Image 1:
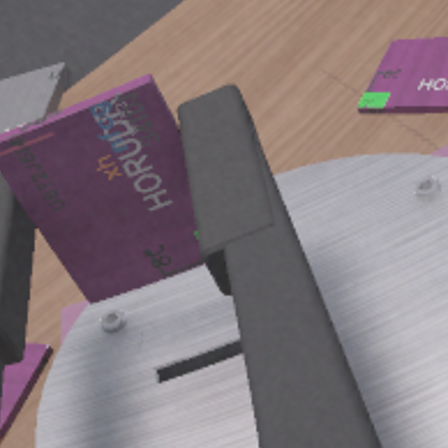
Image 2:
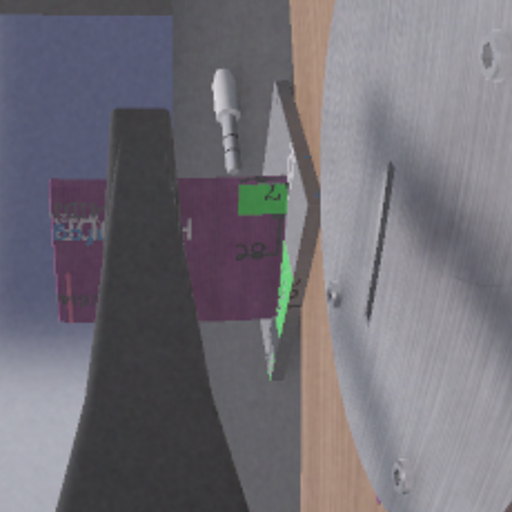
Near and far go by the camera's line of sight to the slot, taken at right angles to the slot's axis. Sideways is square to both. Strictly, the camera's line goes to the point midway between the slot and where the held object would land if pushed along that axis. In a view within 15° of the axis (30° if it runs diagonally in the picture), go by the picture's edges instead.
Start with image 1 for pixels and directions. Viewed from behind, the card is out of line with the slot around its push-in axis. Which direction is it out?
Clockwise
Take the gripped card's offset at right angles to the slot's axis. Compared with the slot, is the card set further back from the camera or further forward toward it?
Further back
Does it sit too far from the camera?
Yes.
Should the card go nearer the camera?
Yes
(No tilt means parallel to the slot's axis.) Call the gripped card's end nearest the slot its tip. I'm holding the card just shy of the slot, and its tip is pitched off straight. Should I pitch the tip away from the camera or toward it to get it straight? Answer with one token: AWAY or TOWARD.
AWAY
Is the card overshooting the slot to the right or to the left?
left
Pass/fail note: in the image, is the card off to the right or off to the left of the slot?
Off to the left
